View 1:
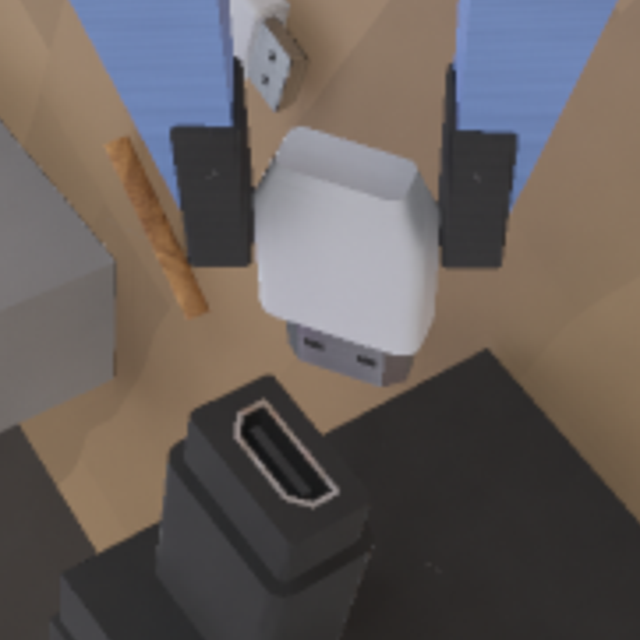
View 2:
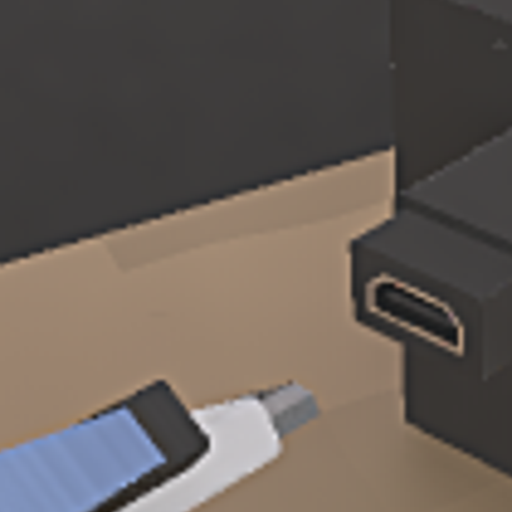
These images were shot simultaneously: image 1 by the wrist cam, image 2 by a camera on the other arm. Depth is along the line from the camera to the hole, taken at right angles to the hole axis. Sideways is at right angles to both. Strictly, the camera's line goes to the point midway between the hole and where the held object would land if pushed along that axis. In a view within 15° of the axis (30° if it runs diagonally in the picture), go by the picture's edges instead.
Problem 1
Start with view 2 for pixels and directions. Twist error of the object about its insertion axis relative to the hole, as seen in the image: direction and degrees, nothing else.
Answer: counterclockwise 32°
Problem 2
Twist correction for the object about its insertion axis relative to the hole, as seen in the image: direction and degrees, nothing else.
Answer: clockwise 32°
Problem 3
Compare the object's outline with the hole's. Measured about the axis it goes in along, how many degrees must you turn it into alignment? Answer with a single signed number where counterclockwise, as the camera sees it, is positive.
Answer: -32 degrees
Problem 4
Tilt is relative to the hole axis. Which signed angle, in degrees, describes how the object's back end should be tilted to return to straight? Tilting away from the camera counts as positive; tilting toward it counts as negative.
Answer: +9°
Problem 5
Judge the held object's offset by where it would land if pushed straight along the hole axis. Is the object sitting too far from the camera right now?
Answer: Yes
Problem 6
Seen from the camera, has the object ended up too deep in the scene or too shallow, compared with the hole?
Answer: Too deep
